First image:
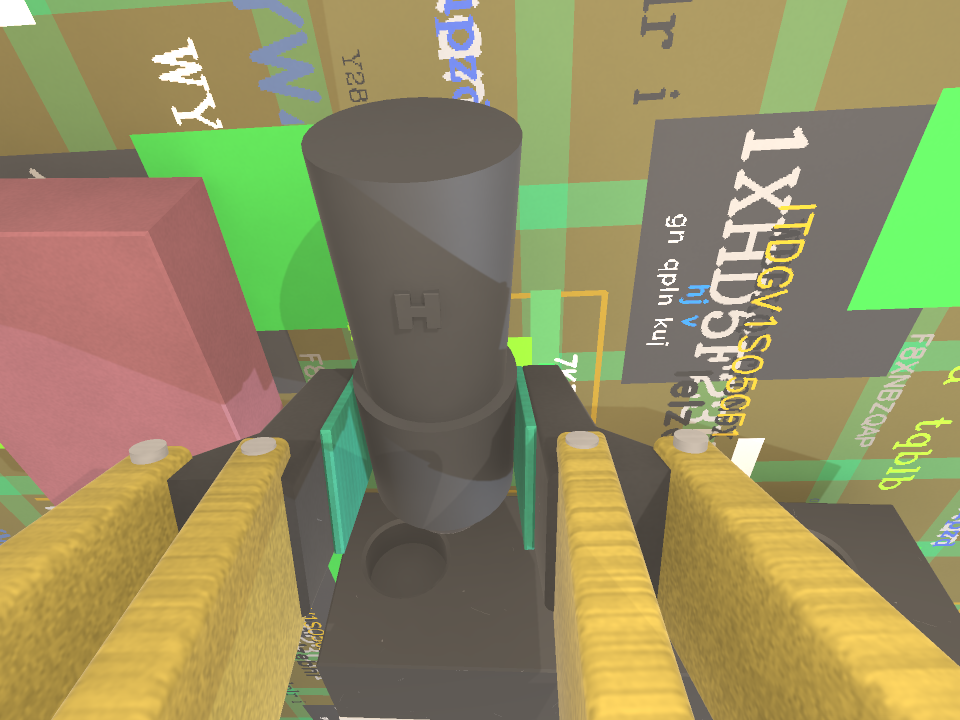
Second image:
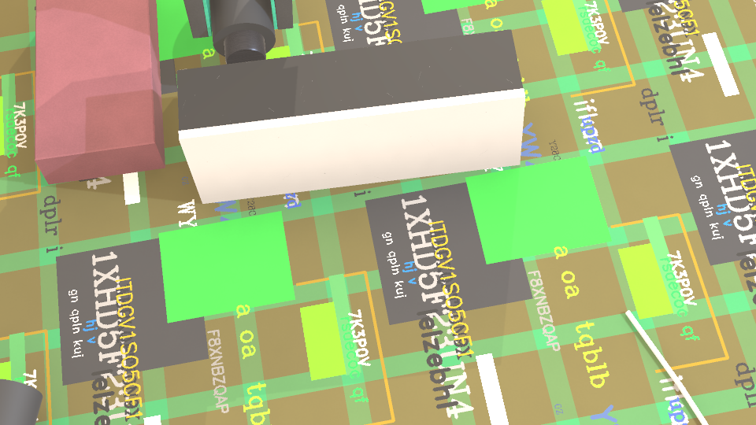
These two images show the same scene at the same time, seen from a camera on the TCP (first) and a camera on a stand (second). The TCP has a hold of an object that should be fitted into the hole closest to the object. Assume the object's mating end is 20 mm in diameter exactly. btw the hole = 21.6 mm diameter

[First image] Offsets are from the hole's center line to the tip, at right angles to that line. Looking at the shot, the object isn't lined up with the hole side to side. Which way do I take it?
Left

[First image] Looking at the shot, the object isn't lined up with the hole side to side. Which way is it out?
Right

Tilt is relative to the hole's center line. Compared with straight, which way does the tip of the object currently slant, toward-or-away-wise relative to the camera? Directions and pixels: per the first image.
Away from the camera

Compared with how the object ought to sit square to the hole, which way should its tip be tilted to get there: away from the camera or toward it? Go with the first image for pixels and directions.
Toward it

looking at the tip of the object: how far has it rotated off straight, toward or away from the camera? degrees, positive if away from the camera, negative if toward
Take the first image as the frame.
+2°
